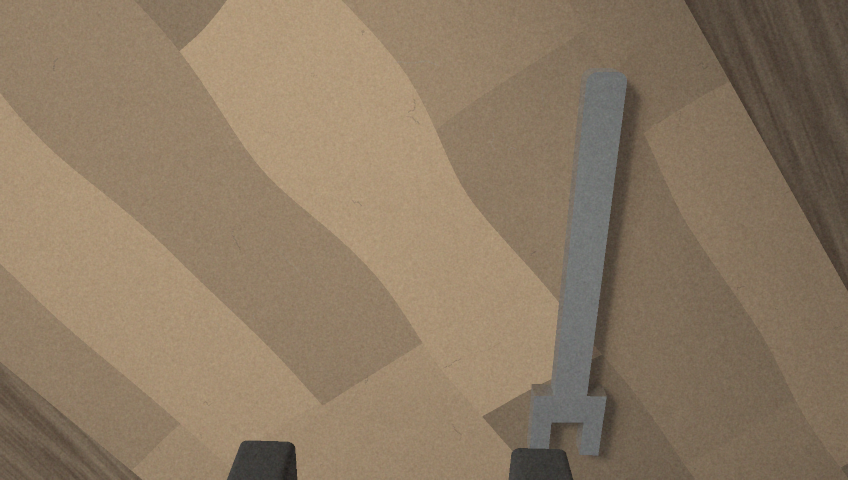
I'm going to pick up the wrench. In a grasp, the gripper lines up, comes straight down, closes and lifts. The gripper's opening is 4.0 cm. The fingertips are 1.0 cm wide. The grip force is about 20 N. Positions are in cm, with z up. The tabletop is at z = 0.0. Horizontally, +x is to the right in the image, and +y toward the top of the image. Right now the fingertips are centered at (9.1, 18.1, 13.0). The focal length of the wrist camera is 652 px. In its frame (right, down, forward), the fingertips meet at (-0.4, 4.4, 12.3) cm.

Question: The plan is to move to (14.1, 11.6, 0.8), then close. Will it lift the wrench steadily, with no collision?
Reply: No.
